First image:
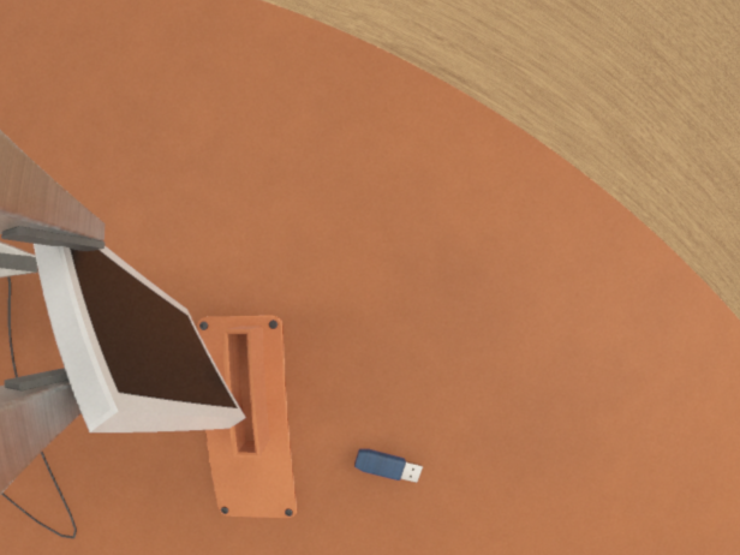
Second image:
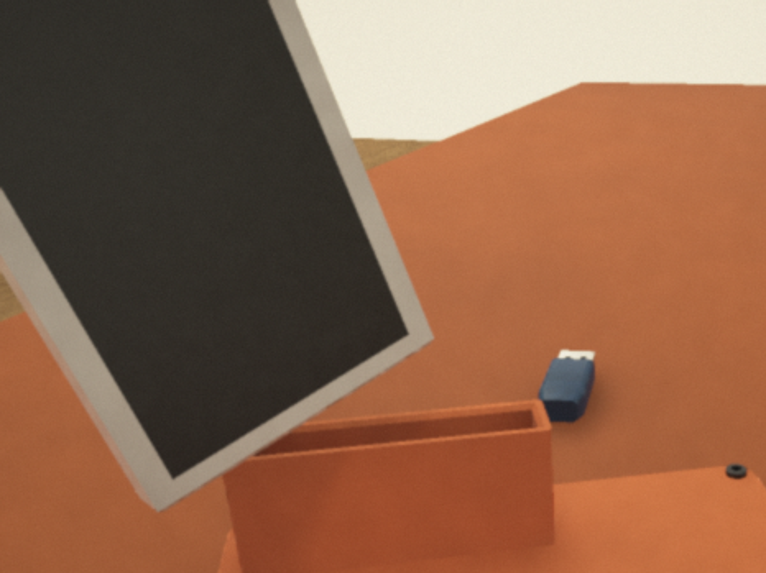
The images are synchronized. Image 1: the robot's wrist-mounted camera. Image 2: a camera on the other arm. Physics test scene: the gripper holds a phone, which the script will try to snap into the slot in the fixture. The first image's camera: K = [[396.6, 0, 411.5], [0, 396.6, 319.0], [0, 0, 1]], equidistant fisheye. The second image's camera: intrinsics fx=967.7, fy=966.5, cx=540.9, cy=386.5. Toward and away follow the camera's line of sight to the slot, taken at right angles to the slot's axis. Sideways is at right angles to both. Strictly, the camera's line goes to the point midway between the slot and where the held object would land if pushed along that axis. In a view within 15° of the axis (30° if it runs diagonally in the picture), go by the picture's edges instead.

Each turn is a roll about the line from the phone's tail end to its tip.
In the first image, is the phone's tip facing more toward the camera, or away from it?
away
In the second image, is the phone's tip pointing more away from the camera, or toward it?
away
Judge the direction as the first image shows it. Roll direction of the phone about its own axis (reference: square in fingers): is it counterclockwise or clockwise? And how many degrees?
32 degrees counterclockwise
